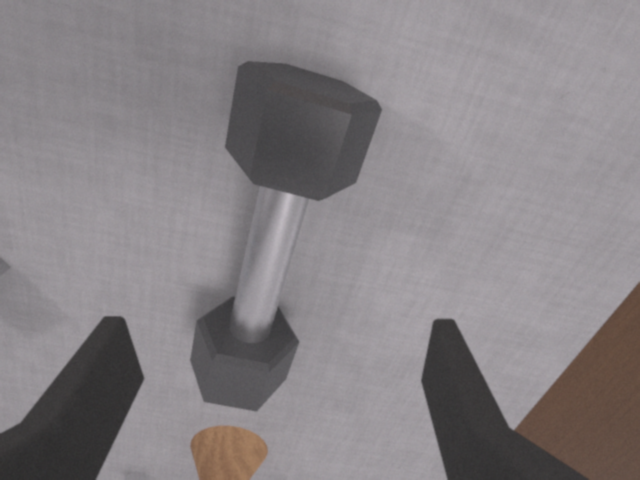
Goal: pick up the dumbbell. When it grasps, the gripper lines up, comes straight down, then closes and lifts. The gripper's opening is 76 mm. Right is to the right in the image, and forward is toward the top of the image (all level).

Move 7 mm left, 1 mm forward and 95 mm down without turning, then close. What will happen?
It slips out of the fingers as they lift.

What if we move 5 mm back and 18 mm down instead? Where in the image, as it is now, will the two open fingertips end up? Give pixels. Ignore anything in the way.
(162, 317) and (411, 319)

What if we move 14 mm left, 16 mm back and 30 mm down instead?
(142, 319) and (361, 320)
